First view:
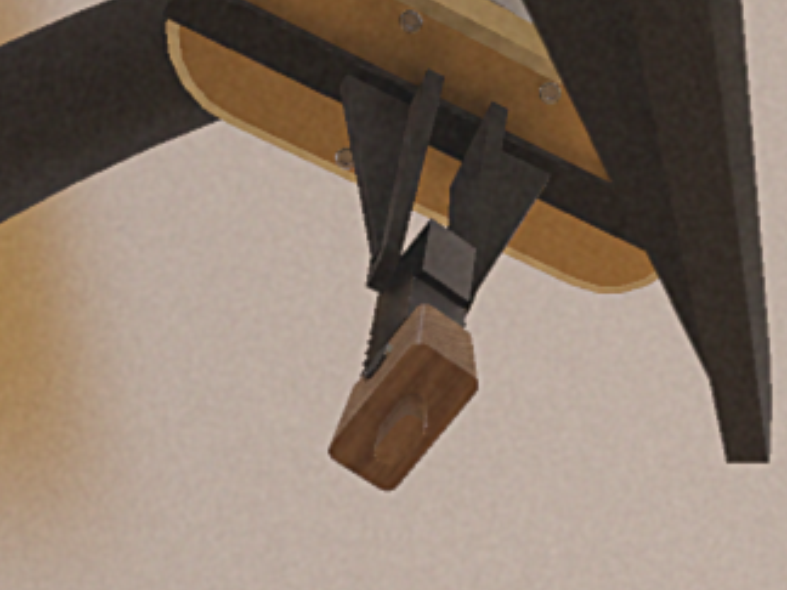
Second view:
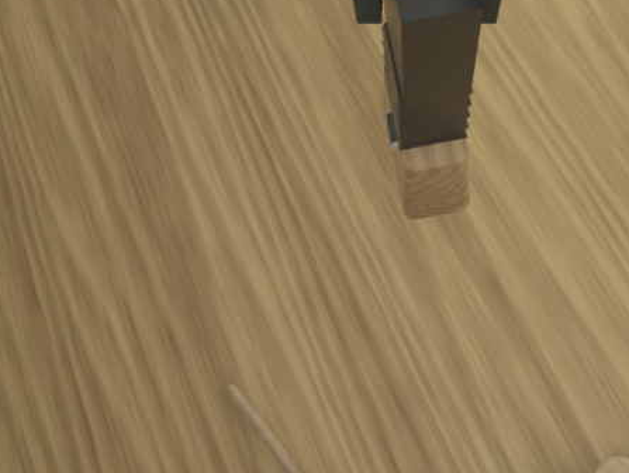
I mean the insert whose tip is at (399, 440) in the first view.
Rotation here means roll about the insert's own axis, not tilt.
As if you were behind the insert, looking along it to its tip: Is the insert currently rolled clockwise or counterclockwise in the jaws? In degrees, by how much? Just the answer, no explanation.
counterclockwise, 11°
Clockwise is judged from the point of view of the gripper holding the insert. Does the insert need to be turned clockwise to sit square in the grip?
yes
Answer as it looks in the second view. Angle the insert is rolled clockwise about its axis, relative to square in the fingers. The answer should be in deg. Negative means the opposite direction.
-11
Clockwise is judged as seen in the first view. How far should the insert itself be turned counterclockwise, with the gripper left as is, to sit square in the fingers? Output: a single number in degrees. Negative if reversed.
11
